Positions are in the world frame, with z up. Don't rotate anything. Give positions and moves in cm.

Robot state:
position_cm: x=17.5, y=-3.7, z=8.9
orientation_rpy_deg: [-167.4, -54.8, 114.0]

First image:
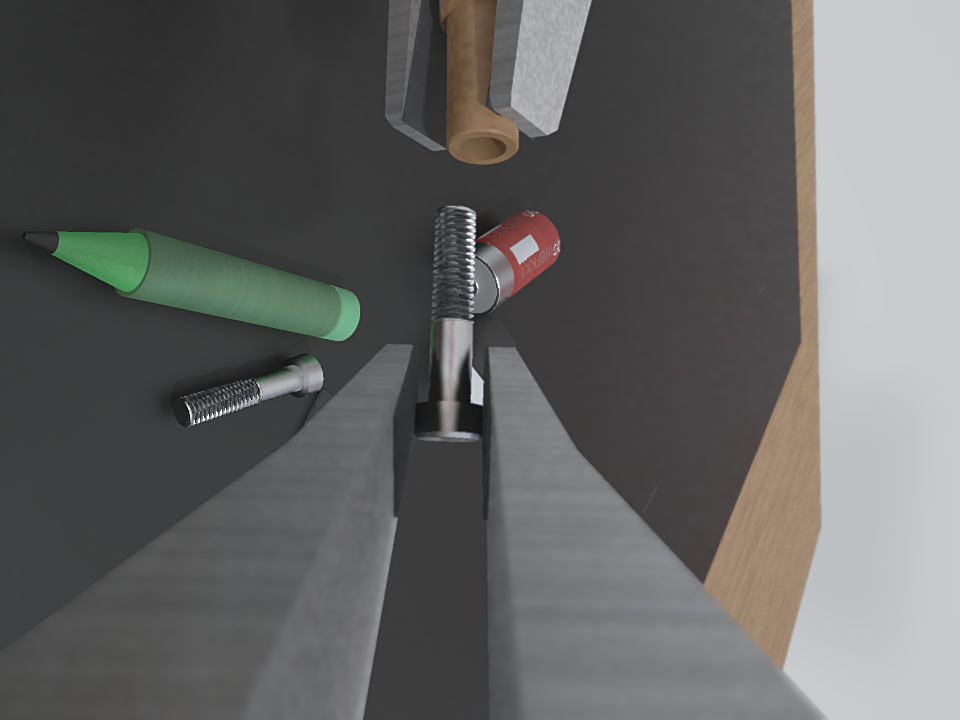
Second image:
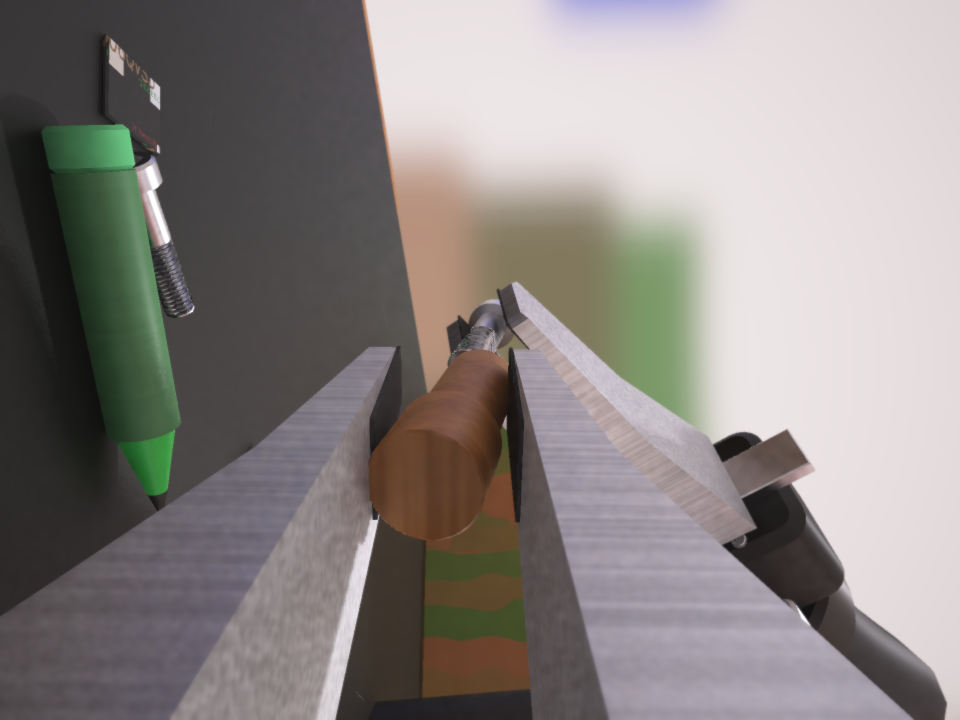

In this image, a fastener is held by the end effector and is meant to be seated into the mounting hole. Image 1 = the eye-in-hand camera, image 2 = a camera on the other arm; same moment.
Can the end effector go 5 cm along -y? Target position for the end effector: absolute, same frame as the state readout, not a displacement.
x=17.5, y=-8.7, z=8.9
